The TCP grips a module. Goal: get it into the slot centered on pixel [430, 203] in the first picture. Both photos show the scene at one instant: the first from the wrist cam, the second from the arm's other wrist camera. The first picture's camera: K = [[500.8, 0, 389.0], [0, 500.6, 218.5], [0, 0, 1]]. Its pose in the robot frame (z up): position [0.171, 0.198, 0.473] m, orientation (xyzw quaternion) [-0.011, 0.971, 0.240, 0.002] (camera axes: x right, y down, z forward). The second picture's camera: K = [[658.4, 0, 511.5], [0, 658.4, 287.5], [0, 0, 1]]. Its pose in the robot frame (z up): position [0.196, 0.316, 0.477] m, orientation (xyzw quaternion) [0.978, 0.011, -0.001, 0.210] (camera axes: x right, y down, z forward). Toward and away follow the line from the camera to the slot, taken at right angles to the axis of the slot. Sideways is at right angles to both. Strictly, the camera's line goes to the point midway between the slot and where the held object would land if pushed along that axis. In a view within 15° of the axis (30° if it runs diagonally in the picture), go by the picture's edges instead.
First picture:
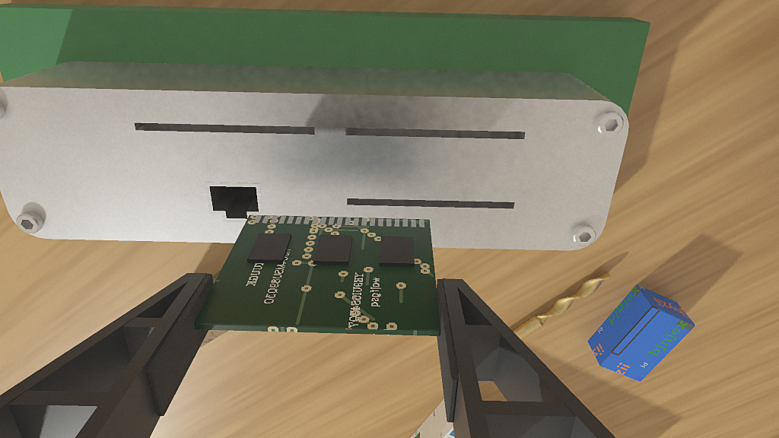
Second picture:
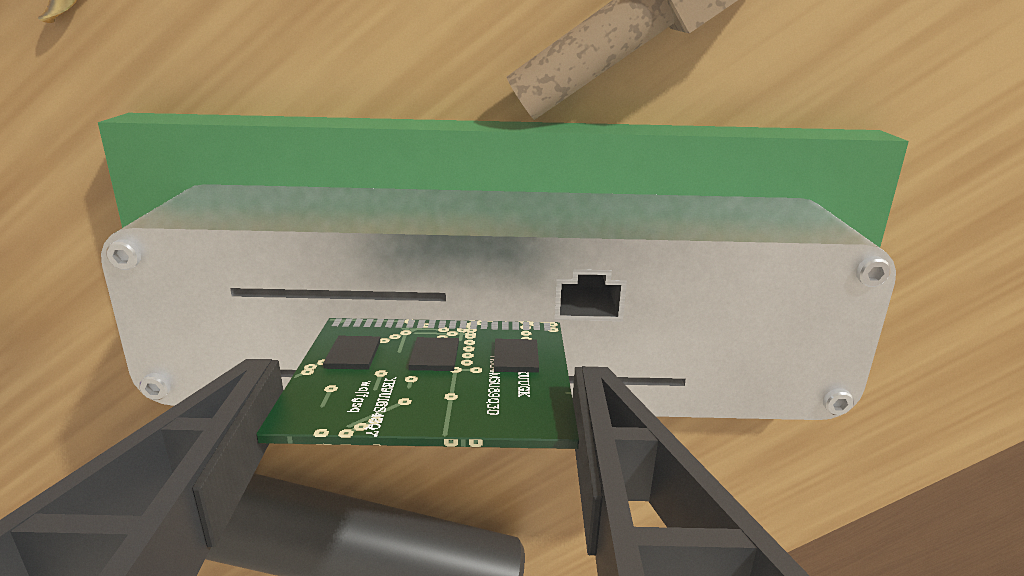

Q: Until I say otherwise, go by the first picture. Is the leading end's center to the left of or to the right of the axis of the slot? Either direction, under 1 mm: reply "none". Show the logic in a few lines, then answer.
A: Leading end at (339, 219), slot at (430, 203)
Gap along the axis ≈ 11.1 mm
Pushed straight in, it lands at (343, 200)
Its miss has a component of 87.1 px to the left
Scale that way ≈ 3.73 px/mm
Offset = 87.1 / 3.73 = 23.4 mm
Answer: left

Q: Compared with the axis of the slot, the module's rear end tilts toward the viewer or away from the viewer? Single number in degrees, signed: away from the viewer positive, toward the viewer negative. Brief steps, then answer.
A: Leading end at (339, 219)
30 mm back along its center line: (323, 296)
If it were straight, that would be at (324, 291)
The difference has a component of 6.0 px away from the viewer
At about 4.15 px/mm, that's 6.0 / 4.15 = 1.4 mm
Its rear end leans asin(1.4 / 30) = 3° that way, so its leading end points toward the viewer
Answer: 3

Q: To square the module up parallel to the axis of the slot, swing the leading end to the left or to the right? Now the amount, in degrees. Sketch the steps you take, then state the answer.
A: Leading end at (339, 219)
30 mm back along its center line: (323, 296)
If it were straight, that would be at (324, 291)
The difference has a component of 1.1 px to the left
At about 5.1 px/mm, that's 1.1 / 5.1 = 0.2 mm
Its rear end leans asin(0.2 / 30) = 0° that way
Answer: 0°
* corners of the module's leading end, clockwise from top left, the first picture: (250, 214), (428, 218), (427, 224), (251, 219)
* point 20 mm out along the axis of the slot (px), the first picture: (436, 241)
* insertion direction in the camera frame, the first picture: [0.01, -0.47, 0.88]
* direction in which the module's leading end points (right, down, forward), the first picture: [0.02, -0.51, 0.86]
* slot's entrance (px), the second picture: (338, 294)
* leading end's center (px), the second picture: (444, 323)
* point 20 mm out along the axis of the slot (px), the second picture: (311, 341)
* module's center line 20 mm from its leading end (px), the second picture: (433, 373)
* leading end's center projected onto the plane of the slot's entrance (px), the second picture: (450, 299)
